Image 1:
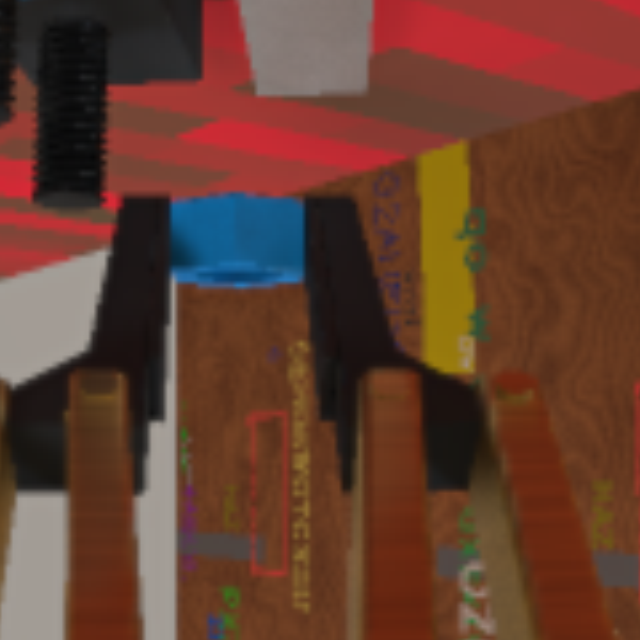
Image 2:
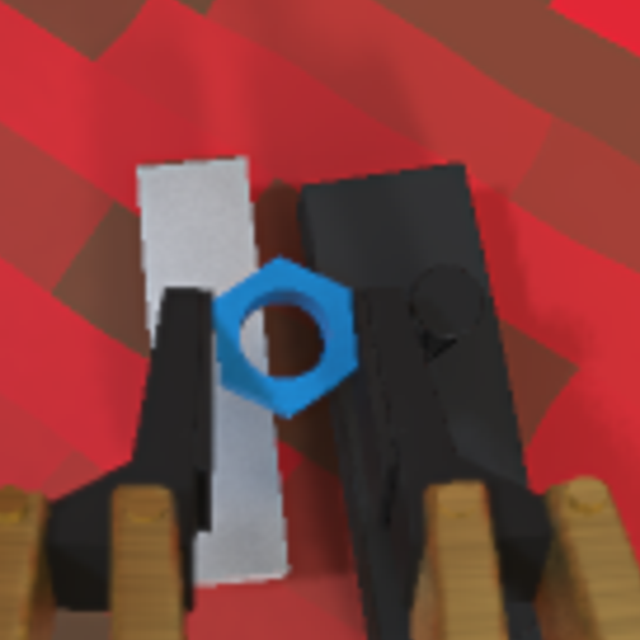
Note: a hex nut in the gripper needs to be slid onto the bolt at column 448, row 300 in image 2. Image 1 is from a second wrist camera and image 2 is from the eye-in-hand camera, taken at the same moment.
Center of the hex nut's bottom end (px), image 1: [237, 208]
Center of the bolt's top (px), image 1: [69, 202]
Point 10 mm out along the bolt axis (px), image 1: [67, 266]
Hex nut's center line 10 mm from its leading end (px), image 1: [238, 274]
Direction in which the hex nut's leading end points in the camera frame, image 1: [0.00, -0.98, 0.21]
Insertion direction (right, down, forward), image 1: [0.00, -0.98, 0.21]
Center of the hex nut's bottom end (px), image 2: [281, 344]
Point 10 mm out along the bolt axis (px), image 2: [462, 287]
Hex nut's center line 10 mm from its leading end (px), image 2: [284, 333]
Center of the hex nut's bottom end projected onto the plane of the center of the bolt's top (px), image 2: [280, 347]
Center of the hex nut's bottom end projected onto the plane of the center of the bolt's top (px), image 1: [237, 193]
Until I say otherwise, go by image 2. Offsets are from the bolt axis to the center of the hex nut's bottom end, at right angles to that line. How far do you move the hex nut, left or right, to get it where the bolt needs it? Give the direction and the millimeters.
26.0 mm right
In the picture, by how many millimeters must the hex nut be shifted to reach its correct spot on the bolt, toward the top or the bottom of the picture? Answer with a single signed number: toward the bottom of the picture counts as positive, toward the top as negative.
-6.8 mm
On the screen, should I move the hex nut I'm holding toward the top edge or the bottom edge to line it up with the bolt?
top
